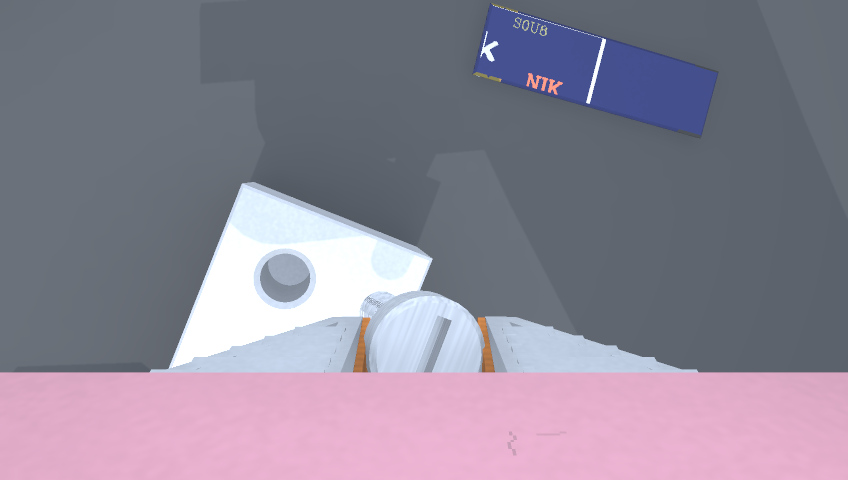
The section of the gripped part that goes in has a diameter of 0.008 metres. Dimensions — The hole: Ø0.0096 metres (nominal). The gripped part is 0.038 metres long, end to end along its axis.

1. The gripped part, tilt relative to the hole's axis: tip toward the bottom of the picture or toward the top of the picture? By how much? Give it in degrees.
3° down
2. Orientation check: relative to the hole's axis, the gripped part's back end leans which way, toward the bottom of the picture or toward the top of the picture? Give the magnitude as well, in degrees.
3° up
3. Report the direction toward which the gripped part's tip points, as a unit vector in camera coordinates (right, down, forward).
[-0.23, -0.04, 0.97]
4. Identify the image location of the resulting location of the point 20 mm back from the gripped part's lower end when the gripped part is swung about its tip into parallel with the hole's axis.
(392, 338)
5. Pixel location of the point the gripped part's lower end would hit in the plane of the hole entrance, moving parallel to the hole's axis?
(375, 300)
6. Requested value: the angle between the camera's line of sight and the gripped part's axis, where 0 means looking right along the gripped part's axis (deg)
13
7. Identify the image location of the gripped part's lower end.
(380, 312)
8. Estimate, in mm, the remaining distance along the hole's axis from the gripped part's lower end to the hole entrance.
Can't tell exactly from nearly end-on: roughly 5 to 19 mm. A side view would help.
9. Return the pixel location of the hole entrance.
(284, 278)
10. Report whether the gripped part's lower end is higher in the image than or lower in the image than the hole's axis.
Lower
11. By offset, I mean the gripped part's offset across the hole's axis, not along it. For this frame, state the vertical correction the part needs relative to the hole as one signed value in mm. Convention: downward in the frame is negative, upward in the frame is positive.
+5 mm
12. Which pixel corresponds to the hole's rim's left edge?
(259, 279)
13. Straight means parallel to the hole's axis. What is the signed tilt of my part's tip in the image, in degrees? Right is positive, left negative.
-5°
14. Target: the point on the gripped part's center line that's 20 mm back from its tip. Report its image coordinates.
(402, 331)
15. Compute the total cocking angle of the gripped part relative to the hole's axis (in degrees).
5
